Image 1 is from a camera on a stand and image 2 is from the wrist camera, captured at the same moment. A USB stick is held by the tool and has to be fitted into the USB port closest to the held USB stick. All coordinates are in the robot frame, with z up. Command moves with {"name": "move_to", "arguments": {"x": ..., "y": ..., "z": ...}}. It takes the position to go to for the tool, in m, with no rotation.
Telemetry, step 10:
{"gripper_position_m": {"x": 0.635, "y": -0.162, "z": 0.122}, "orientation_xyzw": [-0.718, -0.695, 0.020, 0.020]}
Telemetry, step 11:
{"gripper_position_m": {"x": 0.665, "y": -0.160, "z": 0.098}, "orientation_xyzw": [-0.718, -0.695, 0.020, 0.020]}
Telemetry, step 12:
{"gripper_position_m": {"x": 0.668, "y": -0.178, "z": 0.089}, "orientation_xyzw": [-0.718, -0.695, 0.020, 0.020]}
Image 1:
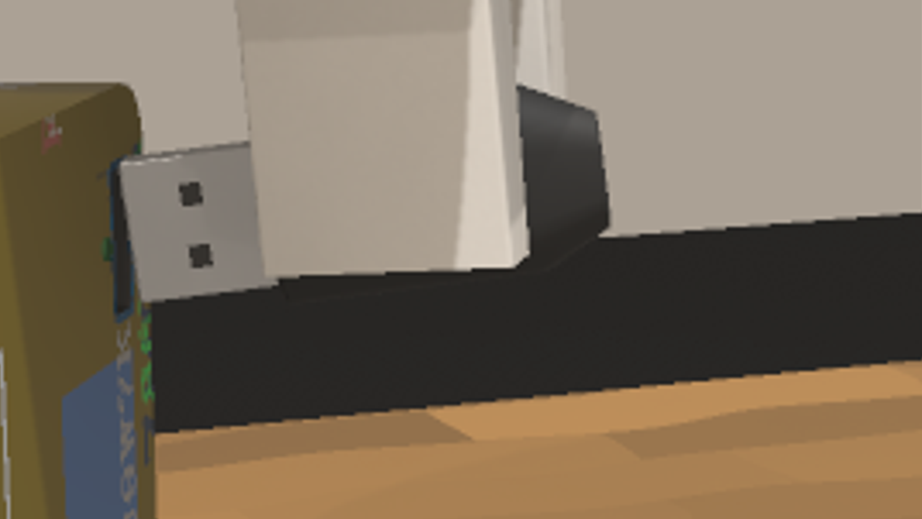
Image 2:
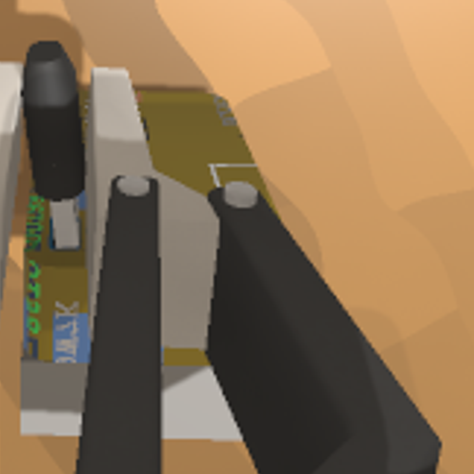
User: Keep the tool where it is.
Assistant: {"name": "move_to", "arguments": {"x": 0.668, "y": -0.178, "z": 0.089}}
